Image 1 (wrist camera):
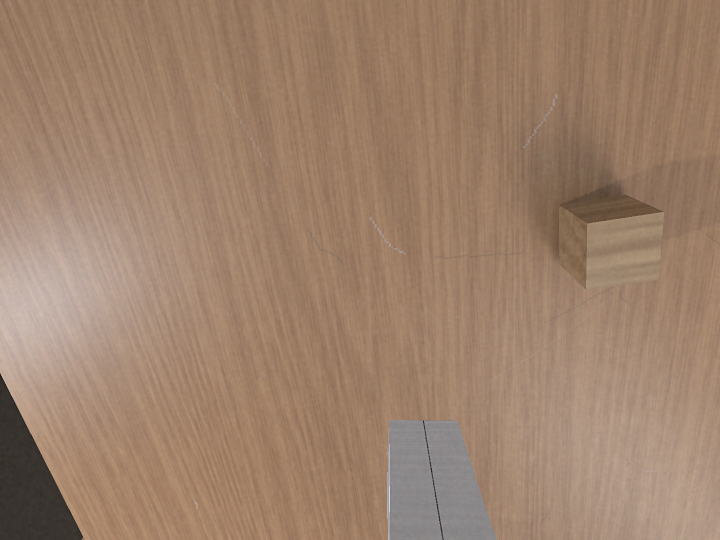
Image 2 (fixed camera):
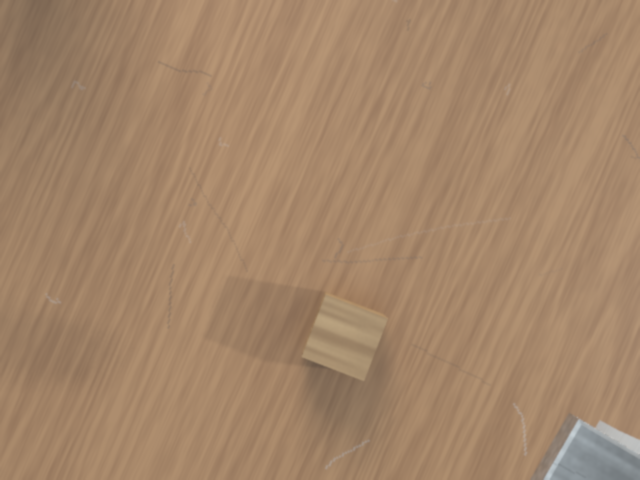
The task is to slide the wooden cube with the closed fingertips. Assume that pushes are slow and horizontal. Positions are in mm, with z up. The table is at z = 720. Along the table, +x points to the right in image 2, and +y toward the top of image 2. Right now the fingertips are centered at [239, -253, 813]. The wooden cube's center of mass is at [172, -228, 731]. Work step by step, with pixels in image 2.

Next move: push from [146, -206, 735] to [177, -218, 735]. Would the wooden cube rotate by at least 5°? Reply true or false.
Center of mass: [344, 334]
Path: [272, 273] to [358, 306]
Looking along the push, its line passes 11 mm left of the center of mass.
Pushing on the left turns it clockwise.
Answer: true
